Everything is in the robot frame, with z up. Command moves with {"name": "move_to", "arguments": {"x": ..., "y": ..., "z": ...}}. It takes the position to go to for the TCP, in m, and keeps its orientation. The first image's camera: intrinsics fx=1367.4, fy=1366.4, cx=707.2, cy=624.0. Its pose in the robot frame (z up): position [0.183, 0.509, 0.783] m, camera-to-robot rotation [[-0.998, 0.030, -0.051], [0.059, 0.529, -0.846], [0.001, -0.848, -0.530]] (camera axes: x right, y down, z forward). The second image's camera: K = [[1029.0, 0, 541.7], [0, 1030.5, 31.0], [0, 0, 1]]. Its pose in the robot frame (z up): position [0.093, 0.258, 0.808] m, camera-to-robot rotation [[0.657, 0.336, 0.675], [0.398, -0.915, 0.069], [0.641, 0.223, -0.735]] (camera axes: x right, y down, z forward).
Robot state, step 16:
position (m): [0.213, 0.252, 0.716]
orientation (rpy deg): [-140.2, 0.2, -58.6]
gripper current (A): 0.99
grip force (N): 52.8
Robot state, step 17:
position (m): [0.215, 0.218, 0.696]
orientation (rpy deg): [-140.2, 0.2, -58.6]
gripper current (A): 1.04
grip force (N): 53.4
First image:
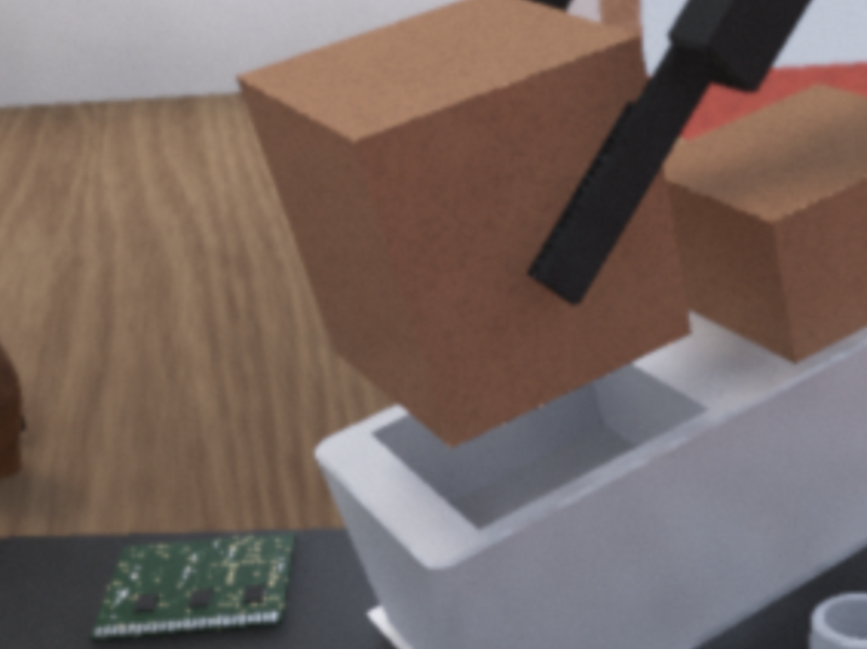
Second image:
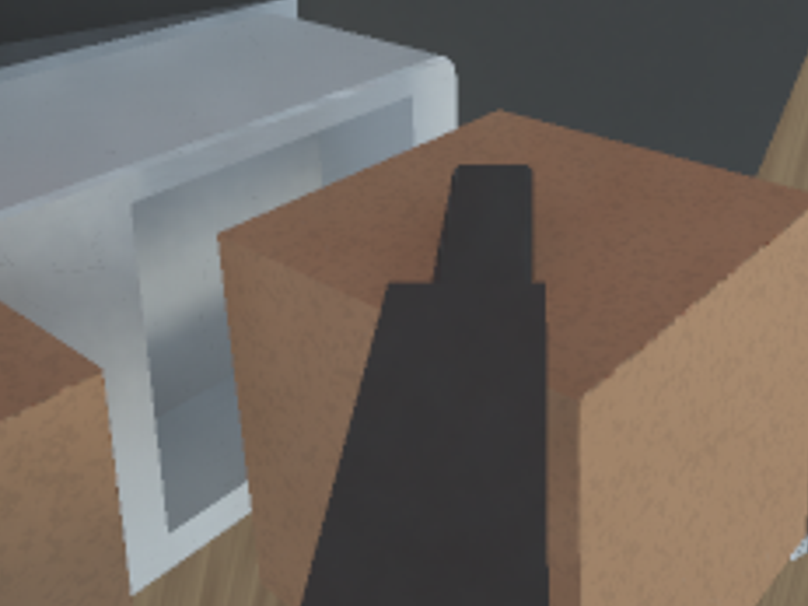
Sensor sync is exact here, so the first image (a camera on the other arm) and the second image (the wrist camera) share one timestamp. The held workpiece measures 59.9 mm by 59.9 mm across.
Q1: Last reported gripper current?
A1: 1.04 A

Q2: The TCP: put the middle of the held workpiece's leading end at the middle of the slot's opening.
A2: {"name": "move_to", "arguments": {"x": 0.211, "y": 0.213, "z": 0.675}}

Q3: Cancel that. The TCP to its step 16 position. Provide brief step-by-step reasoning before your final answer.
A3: Now at [0.215, 0.218, 0.696]
Move by [-0.002, 0.034, 0.020]
x: 0.215 - 0.002 = 0.213
y: 0.218 + 0.034 = 0.252
z: 0.696 + 0.020 = 0.716
=> {"name": "move_to", "arguments": {"x": 0.213, "y": 0.252, "z": 0.716}}

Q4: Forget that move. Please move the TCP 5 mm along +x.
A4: {"name": "move_to", "arguments": {"x": 0.220, "y": 0.218, "z": 0.696}}
